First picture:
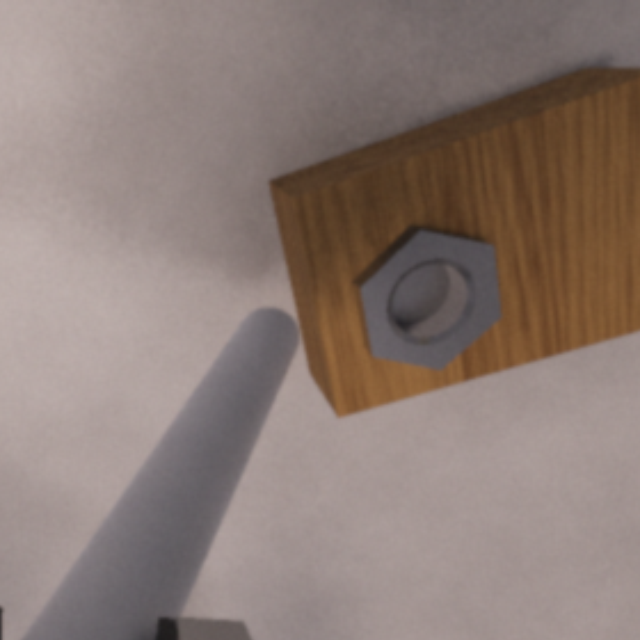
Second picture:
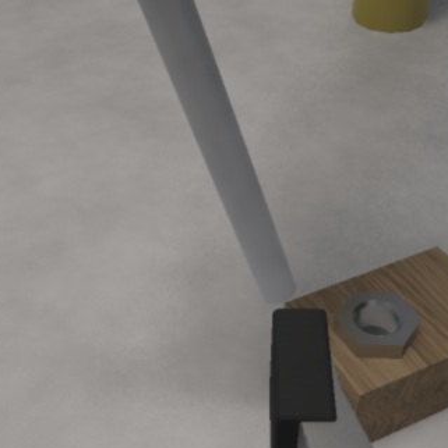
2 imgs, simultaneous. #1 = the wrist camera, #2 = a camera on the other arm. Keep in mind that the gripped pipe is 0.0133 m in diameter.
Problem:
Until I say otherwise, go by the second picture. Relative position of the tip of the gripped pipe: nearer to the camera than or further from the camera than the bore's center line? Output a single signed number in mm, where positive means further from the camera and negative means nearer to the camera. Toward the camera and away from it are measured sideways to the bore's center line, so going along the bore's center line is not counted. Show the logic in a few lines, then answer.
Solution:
The second picture: tip at [278, 290], bore at [378, 317]
The first picture: tip at [267, 338], bore at [431, 302]
Let g be the gap along the axis, d the offset away from the second picture's camera, and s the offset to the right in the second picture
s ≈ -38.0 mm
In the second picture it looks 3.7 mm out along the axis: 0.72 g + 0.69 d + 0.06 s = 3.7
In the first picture it looks 24.1 mm across the axis (down is positive): -0.96 d - 0.26 s = 24.1
Solving: g = 22.5 mm, d = -14.8 mm
=> -14.8
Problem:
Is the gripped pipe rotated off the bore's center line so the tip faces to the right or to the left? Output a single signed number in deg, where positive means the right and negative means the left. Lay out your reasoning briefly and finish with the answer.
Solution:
Tip at [278, 290]
50 mm back along its center line: [236, 181]
If it were straight, that would be at [282, 171]
The difference has a component of 44.6 px to the left
At about 3.21 px/mm, that's 44.6 / 3.21 = 13.9 mm
Its tail end leans asin(13.9 / 50) = 16° that way, so its tip points to the right
=> 16
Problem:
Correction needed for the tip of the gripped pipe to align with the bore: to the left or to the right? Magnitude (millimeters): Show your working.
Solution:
Tip at [278, 290], bore at [378, 317]
Gap along the axis ≈ 22.3 mm
Pushed straight in, it lands at [276, 333]
Its miss has a component of 98.8 px to the left
Scale that way ≈ 2.6 px/mm
Offset = 98.8 / 2.6 = 38.0 mm
=> 38.0 mm right
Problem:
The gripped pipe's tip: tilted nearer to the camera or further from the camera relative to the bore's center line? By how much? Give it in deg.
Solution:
5° further
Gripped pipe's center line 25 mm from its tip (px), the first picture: [248, 372]
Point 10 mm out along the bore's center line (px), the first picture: [445, 313]
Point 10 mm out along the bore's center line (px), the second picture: [381, 298]
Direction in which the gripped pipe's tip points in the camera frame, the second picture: [0.29, 0.61, 0.74]
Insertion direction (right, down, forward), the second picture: [0.00, 0.67, 0.74]
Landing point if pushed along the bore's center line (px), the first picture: [253, 312]
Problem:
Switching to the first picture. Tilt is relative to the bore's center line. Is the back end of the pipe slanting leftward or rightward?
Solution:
It slants leftward.
